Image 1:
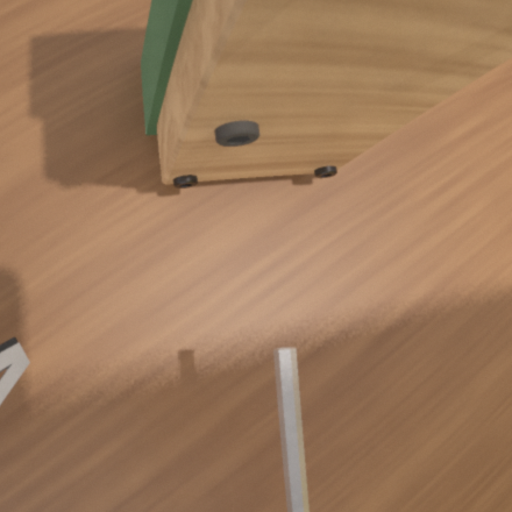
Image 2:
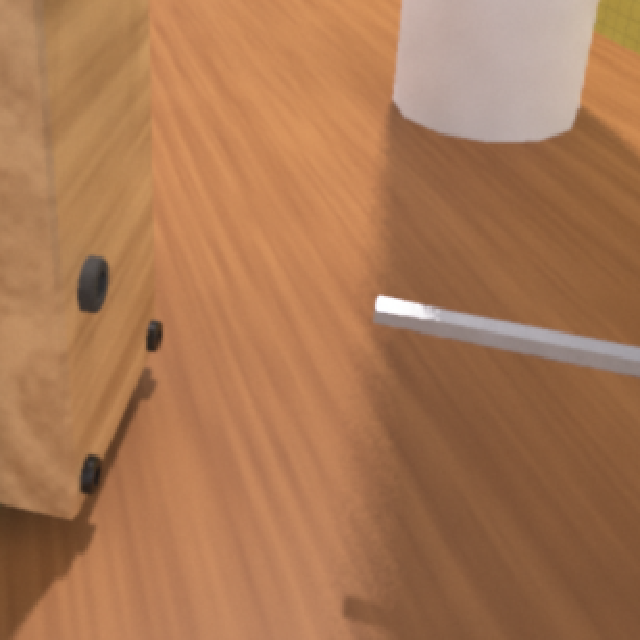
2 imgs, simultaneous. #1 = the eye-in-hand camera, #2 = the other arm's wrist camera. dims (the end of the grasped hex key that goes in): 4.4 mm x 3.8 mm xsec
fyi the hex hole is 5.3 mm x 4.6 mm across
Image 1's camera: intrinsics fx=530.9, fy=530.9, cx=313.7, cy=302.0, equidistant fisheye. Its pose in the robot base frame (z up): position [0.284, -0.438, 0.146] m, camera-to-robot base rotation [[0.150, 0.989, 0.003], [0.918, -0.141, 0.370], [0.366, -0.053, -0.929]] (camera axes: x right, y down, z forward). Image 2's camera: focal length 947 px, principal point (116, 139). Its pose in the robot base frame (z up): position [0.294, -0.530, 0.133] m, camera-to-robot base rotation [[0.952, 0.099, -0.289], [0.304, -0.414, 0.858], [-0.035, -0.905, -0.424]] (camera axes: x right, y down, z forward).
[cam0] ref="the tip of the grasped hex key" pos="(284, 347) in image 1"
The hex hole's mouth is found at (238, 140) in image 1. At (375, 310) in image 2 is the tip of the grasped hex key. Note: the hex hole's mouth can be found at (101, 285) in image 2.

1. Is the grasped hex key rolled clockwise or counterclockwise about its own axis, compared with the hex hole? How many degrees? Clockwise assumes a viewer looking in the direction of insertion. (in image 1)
Counterclockwise, 19°
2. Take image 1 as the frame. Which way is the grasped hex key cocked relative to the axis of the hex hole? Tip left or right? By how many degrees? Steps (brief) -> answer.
Tip at (284, 347)
30 mm back along its center line: (296, 494)
If it were straight, that would be at (307, 492)
The difference has a component of 11.3 px left
At about 4.93 px/mm, that's 11.3 / 4.93 = 2.3 mm
Its rear end leans asin(2.3 / 30) = 4° that way, so its tip points right
=> Right, 4°
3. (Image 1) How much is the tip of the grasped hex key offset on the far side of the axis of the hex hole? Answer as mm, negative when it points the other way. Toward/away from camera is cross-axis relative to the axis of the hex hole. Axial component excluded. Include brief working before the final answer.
Image 1: tip at (284, 347), hex hole at (238, 140)
Image 2: tip at (375, 310), hex hole at (101, 285)
Let g be the gap along the axis, d the offset away from image 1's camera, and s the offset to the right in image 1
s ≈ 3.2 mm
In image 1 it looks 40.3 mm out along the axis: 0.95 g + 0.31 d = 40.3
In image 2 it looks -2.5 mm across the axis (down is positive): 0.61 d - 0.79 s = -2.5
Solving: g = 42.4 mm, d = 0.0 mm
=> 0.0
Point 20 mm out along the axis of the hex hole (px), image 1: (251, 236)
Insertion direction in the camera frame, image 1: [-0.15, -0.99, 0.00]
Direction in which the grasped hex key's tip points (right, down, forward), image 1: [-0.08, -1.00, 0.01]
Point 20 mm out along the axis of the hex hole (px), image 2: (224, 304)
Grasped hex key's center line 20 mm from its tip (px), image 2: (518, 338)
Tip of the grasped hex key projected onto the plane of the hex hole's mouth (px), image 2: (107, 270)
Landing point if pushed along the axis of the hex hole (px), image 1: (253, 138)
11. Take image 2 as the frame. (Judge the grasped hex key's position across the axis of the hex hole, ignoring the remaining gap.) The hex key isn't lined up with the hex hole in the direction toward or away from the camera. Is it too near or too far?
Too far
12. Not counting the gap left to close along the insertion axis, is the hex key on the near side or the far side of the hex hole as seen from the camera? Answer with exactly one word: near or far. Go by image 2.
far
